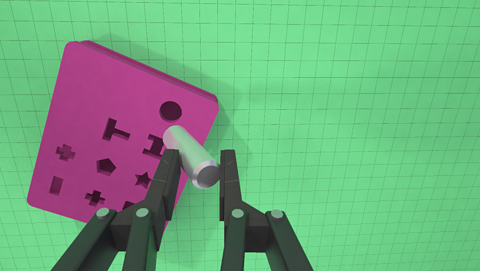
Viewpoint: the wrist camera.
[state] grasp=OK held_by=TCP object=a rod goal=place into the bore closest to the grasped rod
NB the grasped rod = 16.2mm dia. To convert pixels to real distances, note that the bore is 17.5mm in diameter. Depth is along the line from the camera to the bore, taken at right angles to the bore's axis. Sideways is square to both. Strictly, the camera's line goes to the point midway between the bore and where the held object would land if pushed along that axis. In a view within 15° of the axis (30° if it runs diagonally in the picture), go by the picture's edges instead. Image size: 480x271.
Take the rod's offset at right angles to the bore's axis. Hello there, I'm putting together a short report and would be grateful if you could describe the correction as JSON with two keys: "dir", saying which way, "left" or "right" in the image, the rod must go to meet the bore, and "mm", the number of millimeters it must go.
{"dir": "left", "mm": 8.0}
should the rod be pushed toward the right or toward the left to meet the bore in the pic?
toward the left
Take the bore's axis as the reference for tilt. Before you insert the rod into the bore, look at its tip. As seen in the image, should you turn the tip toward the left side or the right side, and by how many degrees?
The right side, 23 degrees
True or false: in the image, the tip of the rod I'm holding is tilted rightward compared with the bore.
False
